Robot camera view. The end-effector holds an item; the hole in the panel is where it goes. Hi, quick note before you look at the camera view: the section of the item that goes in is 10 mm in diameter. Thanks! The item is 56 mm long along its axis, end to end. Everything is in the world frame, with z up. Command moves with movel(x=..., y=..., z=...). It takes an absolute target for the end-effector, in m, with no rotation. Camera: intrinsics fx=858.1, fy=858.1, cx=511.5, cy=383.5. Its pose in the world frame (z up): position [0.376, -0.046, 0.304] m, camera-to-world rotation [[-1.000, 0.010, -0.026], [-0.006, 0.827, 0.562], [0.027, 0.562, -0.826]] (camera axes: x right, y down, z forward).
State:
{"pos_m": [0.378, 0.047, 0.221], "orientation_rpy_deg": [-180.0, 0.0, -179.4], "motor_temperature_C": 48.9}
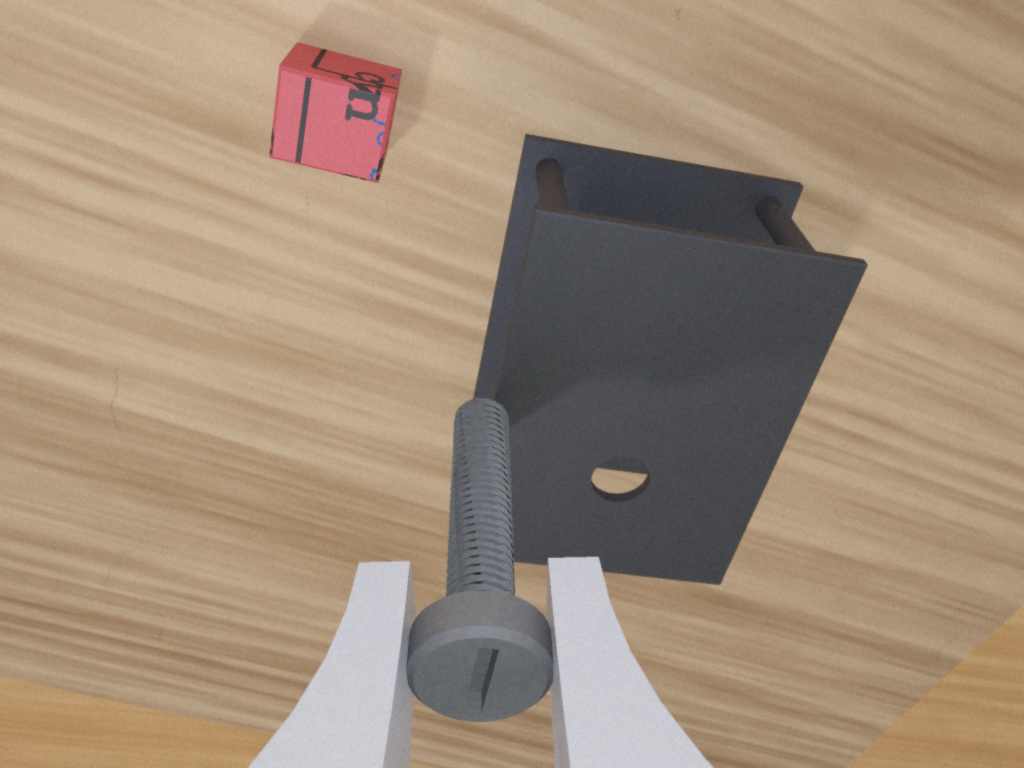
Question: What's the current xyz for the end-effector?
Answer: [0.378, 0.047, 0.221]
